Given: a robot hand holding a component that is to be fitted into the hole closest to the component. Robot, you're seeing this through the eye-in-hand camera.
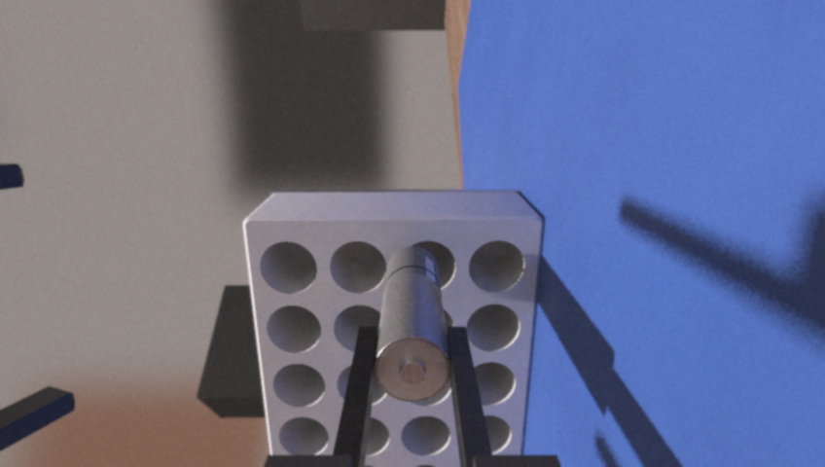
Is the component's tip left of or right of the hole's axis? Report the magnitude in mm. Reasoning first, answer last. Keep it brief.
Tip at (412, 269), hole at (427, 267)
Gap along the axis ≈ 3.0 mm
Pushed straight in, it lands at (412, 267)
Its miss has a component of 15.3 px left
Scale that way ≈ 2.39 px/mm
Offset = 15.3 / 2.39 = 6.4 mm
=> Left, 6.4 mm

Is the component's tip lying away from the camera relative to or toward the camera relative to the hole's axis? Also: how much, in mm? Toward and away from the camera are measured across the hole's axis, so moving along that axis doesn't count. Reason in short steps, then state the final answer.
Tip at (412, 269), hole at (427, 267)
Gap along the axis ≈ 3.0 mm
Pushed straight in, it lands at (412, 267)
Its miss has a component of 1.4 px toward the camera
Scale that way ≈ 2.21 px/mm
Offset = 1.4 / 2.21 = 0.6 mm
=> Toward, 0.6 mm

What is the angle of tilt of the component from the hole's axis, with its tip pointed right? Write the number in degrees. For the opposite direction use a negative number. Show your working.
Tip at (412, 269)
50 mm back along its center line: (412, 332)
If it were straight, that would be at (414, 332)
The difference has a component of 2.3 px left
At about 3.2 px/mm, that's 2.3 / 3.2 = 0.7 mm
Its back end leans asin(0.7 / 50) = 1° that way, so its tip points right
=> 1
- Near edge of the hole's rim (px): (425, 240)
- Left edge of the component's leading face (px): (387, 271)
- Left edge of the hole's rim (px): (399, 269)
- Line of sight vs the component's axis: 23°
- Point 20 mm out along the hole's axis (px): (430, 287)
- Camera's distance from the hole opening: 19.9 cm
